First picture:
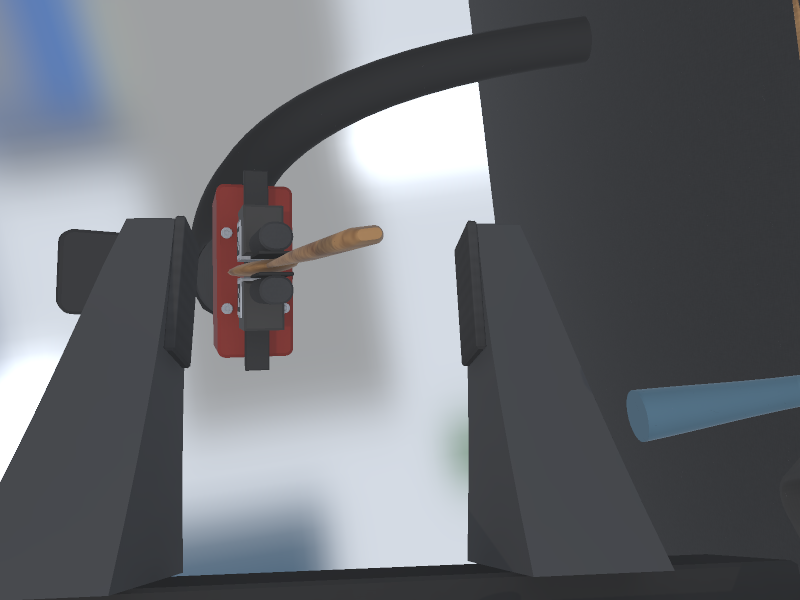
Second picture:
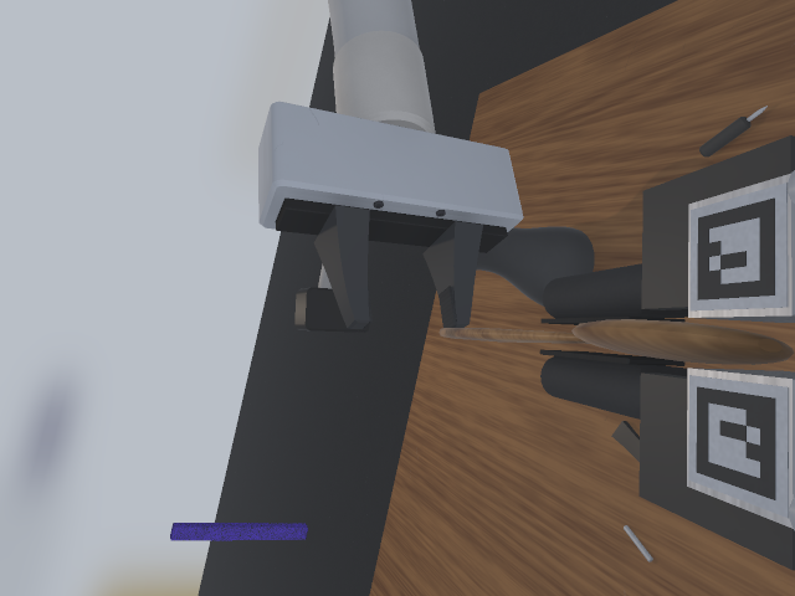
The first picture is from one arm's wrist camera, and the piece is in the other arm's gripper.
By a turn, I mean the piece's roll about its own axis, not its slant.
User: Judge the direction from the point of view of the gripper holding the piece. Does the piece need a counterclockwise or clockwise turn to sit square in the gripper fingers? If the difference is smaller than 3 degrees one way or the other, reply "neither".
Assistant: Counterclockwise
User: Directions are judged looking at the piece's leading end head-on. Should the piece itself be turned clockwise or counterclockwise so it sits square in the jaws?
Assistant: Clockwise
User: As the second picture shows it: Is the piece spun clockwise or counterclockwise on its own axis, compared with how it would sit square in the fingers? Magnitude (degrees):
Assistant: 8 degrees clockwise
